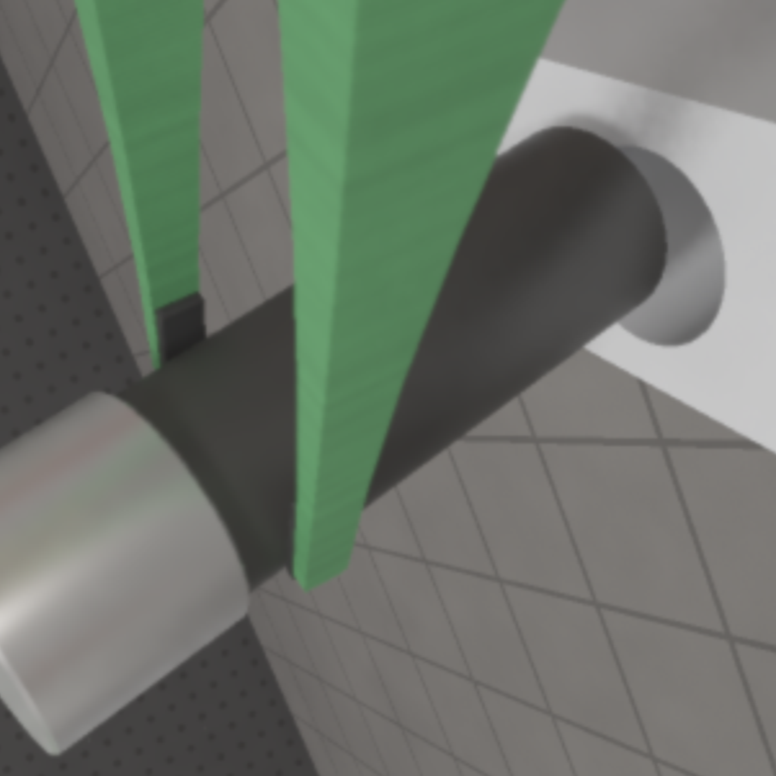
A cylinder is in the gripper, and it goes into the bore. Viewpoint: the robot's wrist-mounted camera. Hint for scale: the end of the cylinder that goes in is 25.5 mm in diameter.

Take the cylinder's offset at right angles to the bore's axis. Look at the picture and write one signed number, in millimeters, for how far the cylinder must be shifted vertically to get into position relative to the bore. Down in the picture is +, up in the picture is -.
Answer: +7 mm
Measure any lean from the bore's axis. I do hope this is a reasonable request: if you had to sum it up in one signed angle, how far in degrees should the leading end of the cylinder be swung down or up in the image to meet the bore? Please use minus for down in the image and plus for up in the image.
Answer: -8°
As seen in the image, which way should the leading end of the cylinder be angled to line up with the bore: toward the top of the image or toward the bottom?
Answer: bottom
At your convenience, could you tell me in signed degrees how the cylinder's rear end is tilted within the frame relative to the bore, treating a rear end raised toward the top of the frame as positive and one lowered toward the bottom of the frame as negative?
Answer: -8°
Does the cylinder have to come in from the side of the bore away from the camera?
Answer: Yes
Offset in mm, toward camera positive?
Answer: -3 mm
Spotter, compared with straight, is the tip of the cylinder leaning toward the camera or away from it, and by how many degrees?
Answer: Away from the camera, 6°
